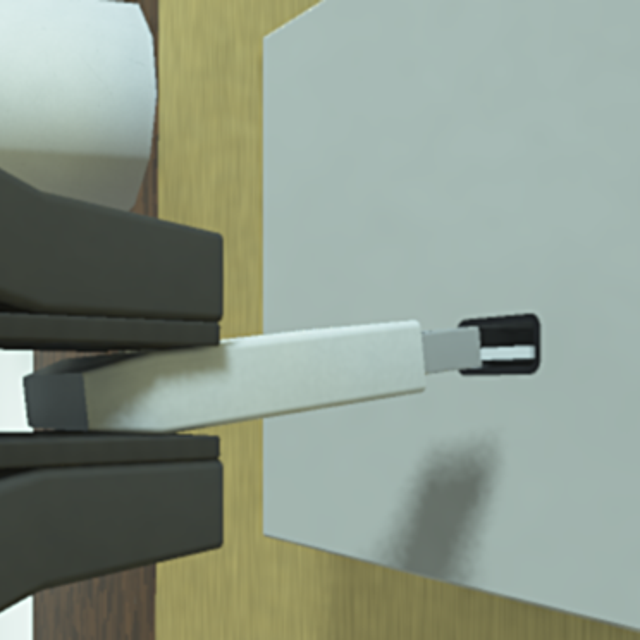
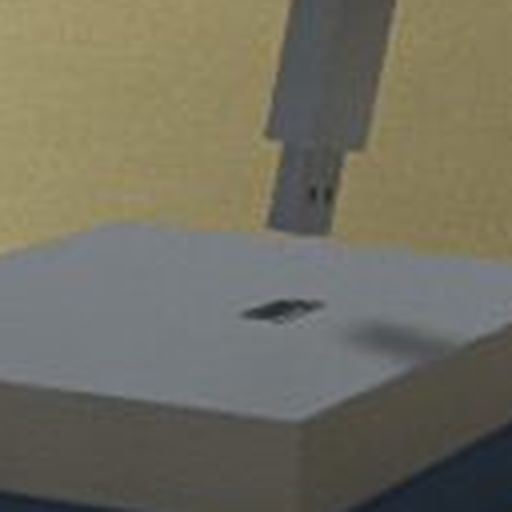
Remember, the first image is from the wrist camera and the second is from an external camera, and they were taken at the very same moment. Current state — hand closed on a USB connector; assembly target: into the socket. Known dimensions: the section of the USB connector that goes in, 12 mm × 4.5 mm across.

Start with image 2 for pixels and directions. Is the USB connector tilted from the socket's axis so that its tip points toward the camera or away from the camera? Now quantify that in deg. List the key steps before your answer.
If it were straight, the USB connector would be seen about 80° from end-on
It's seen about 85° from end-on
Its rear end leans 85 - 80 = 5° away from the camera, so its tip points toward the camera
=> Toward, 5°
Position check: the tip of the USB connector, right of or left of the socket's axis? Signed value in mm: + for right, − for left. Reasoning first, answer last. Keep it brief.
Tip at x=297, y=232, socket at x=282, y=310
Gap along the axis ≈ 10.5 mm
Pushed straight in, it lands at x=295, y=307
Its miss has a component of 12.8 px right
Scale that way ≈ 7.19 px/mm
Offset = 12.8 / 7.19 = 1.8 mm
=> +1.8
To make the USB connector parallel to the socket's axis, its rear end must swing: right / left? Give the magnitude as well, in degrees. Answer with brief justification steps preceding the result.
Tip at x=297, y=232
30 mm back along its center line: x=341, y=15
If it were straight, that would be at x=303, y=12
The difference has a component of 37.7 px right
At about 7.36 px/mm, that's 37.7 / 7.36 = 5.1 mm
Its rear end leans asin(5.1 / 30) = 10° that way, so its tip points left
=> Left, 10°
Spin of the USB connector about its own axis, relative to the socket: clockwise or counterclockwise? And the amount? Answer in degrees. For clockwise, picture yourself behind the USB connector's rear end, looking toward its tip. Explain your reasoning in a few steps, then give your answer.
Across its tip, its midline runs from x=283, y=228 to x=312, y=235
Matched to the socket, that would run from x=283, y=228 to x=312, y=235
So it's rolled about 0°
=> 0°
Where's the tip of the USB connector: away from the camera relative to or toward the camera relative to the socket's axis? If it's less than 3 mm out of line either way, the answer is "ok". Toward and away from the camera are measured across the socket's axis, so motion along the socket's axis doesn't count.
ok
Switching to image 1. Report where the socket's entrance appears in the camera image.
x=496, y=345
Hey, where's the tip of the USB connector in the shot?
x=440, y=348
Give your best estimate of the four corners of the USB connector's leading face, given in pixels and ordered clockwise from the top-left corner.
x=401, y=332, x=479, y=326, x=483, y=366, x=404, y=369
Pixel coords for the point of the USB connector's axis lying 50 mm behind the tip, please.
x=64, y=400
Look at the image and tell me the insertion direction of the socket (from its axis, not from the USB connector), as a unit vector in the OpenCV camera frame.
[0.94, 0.00, 0.34]
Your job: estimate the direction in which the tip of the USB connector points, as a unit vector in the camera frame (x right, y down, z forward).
[0.87, -0.12, 0.47]
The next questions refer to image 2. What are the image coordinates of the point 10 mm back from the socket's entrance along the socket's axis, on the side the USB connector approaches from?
x=284, y=238
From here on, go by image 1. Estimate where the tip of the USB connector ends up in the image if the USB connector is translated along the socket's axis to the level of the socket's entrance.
x=513, y=349
